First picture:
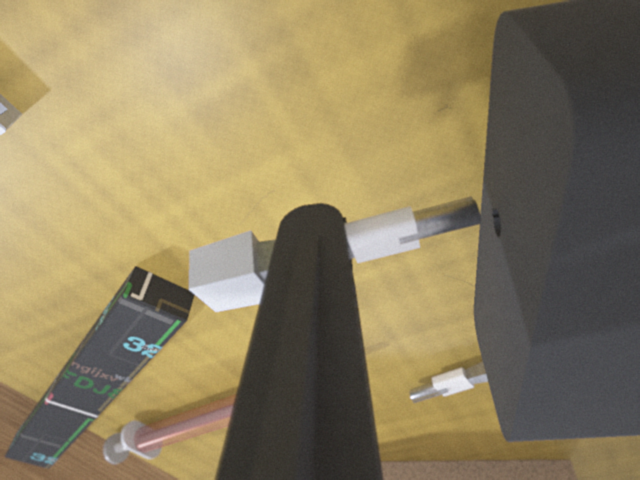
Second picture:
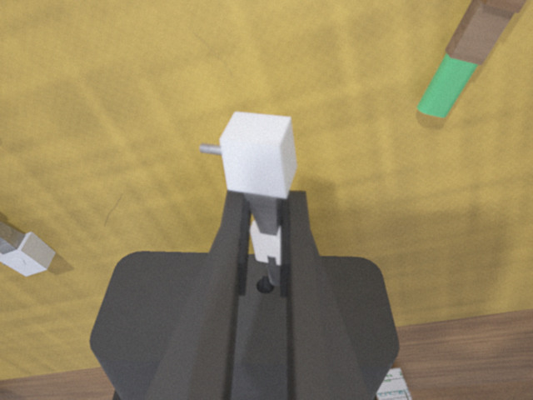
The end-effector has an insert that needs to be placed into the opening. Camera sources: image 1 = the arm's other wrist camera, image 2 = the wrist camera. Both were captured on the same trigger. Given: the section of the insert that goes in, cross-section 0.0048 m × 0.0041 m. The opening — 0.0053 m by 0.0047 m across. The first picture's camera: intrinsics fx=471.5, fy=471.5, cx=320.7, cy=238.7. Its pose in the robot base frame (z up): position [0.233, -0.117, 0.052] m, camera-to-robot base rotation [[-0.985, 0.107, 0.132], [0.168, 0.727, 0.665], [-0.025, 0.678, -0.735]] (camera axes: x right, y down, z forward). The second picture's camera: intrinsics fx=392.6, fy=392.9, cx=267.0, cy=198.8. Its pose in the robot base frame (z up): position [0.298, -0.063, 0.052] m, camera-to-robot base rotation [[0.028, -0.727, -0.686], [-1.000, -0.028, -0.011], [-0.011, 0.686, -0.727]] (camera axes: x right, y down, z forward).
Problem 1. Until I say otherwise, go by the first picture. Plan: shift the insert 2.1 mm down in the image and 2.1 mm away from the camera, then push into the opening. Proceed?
No. Tilt the insert's back end 8° up in the image, pivoting on its tip. Turn it 16° counterclockwise, as seen from its back end. Then make that move, and slide it straight in.
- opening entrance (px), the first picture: (497, 223)
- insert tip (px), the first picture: (477, 211)
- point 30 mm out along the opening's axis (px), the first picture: (311, 243)
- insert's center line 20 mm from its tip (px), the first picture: (352, 243)
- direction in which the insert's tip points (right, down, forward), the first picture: [0.96, -0.25, -0.15]
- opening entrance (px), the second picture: (265, 285)
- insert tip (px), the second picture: (277, 279)
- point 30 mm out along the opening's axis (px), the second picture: (269, 199)
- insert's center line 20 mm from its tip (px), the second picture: (270, 229)
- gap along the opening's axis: 3.2 mm
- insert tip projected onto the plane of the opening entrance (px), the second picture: (277, 286)
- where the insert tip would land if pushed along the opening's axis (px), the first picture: (498, 209)

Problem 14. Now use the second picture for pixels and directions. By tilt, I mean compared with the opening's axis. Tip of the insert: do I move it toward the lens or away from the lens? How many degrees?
Toward the lens, 5°

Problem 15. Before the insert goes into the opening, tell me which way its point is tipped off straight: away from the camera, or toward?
Away
